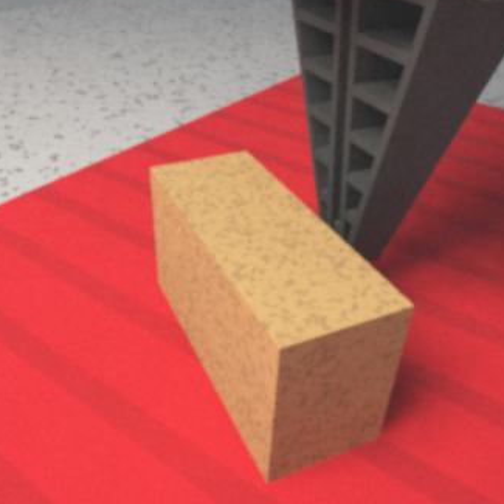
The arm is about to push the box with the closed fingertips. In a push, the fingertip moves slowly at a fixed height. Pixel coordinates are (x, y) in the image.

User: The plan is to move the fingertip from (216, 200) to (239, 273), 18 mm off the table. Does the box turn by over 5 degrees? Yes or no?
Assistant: No
